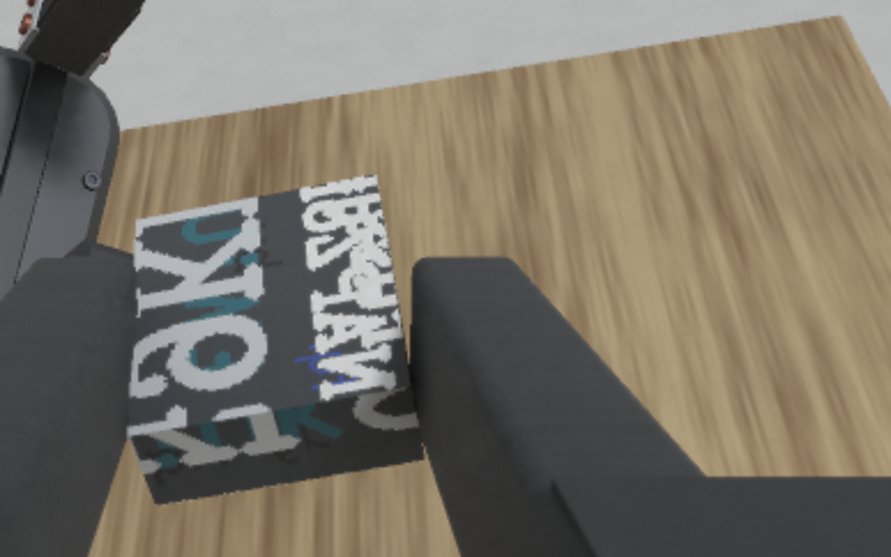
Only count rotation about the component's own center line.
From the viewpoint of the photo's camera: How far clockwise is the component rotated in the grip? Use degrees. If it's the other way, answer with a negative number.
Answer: -11
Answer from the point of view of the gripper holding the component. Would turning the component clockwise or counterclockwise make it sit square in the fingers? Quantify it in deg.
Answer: clockwise, 11 deg
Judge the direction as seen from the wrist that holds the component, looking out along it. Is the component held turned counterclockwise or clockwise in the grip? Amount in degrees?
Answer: counterclockwise, 11 deg
